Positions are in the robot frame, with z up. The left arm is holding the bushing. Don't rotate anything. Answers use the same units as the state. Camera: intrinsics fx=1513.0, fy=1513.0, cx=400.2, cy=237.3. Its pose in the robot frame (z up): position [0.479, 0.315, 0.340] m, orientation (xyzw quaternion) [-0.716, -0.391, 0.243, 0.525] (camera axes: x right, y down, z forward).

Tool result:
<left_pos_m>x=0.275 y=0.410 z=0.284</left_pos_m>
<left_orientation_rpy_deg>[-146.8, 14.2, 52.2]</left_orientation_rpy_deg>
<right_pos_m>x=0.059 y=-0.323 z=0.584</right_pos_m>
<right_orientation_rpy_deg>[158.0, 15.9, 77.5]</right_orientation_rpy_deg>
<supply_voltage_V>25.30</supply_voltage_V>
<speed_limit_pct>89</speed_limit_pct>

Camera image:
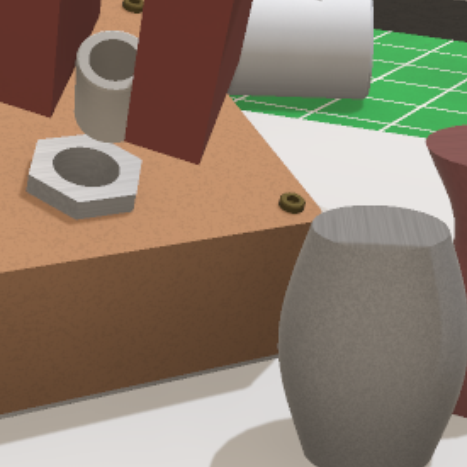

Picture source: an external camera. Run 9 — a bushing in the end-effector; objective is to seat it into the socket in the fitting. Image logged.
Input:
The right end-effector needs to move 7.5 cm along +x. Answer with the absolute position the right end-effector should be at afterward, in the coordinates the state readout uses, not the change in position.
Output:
x=0.134 y=-0.323 z=0.584

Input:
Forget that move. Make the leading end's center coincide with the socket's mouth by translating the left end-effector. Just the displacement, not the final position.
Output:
x=-0.039 y=0.013 z=-0.021

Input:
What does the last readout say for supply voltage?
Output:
25.30 V
